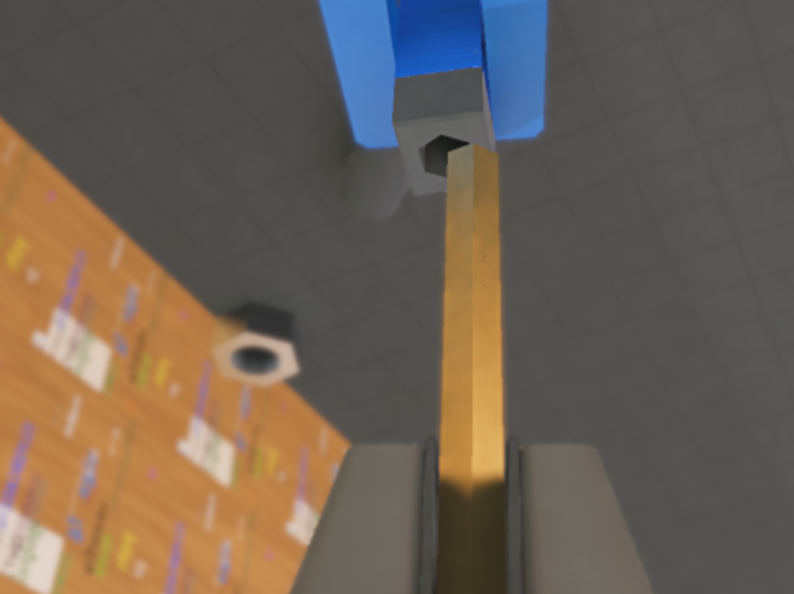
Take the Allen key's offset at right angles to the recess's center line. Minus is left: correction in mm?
-3 mm

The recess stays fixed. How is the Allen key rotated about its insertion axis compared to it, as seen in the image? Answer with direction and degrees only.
clockwise 11 degrees

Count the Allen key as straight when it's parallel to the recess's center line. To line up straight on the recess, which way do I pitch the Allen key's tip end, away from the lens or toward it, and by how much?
Away from the lens, 4°

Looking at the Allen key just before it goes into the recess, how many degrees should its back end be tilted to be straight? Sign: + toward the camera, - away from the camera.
+4°

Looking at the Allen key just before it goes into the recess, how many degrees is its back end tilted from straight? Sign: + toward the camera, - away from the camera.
-4°

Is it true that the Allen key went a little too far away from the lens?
No
